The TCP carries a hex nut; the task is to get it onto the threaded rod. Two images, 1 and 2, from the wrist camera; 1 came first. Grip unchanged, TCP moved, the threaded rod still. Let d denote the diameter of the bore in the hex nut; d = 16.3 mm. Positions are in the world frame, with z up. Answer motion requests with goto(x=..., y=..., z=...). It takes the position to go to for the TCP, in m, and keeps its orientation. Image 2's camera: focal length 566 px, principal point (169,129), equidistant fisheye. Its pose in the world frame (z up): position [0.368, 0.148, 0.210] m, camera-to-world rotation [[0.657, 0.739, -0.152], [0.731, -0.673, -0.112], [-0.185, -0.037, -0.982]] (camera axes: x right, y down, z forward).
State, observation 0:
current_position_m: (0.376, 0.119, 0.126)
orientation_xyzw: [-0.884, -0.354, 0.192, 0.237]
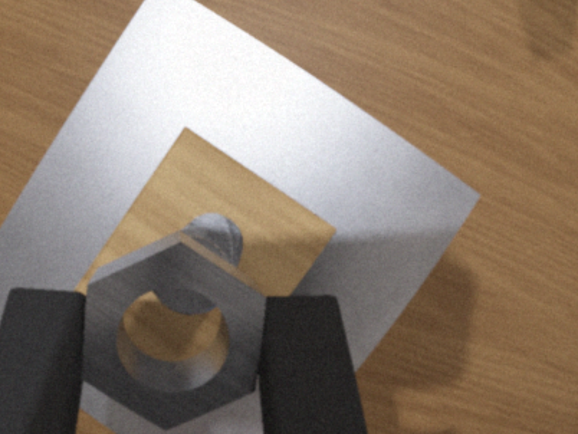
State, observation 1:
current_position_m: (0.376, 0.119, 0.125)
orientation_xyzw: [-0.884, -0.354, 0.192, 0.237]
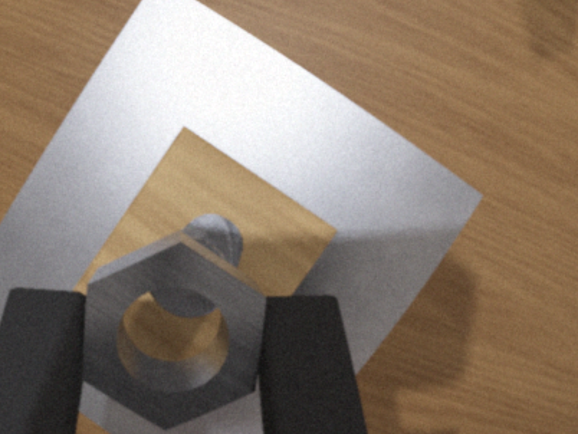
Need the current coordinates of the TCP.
(0.376, 0.119, 0.125)
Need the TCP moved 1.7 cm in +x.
goto(x=0.393, y=0.119, z=0.125)
